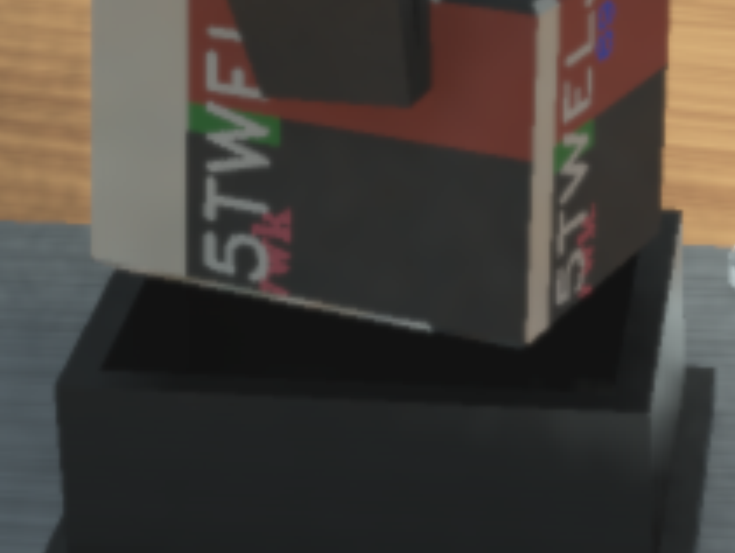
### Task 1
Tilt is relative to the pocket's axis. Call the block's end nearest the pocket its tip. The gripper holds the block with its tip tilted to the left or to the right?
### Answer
The tip is tilted to the left.
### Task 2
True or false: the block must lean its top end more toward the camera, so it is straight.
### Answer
True
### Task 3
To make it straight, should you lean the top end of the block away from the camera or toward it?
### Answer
toward
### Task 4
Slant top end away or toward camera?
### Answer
toward
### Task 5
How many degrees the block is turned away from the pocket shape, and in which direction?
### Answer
16° clockwise
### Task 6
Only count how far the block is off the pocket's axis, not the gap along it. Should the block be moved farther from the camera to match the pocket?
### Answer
Yes
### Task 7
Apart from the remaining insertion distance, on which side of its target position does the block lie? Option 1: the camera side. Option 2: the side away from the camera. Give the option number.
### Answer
1
